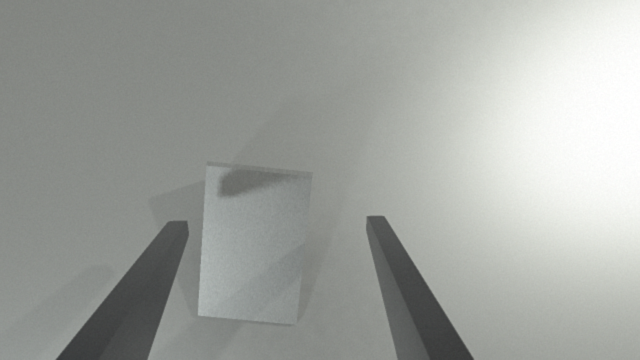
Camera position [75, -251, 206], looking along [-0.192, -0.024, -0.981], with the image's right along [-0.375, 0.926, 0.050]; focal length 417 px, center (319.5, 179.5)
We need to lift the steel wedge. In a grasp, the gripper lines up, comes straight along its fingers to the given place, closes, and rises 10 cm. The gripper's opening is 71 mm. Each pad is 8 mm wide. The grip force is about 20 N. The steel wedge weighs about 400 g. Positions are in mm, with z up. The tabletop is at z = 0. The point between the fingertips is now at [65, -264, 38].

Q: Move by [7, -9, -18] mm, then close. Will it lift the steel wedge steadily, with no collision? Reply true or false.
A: false

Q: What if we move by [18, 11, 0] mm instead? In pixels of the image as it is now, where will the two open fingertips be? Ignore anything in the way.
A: [195, 281] and [377, 275]

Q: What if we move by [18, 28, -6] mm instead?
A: [237, 295] and [412, 289]

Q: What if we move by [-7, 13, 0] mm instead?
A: [225, 223] and [401, 218]

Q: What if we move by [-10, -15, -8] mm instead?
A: [172, 192] and [340, 188]

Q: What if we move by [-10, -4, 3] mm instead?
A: [187, 200] and [366, 195]

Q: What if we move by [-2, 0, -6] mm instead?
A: [194, 223] and [365, 218]

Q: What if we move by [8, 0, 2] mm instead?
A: [178, 244] and [360, 239]
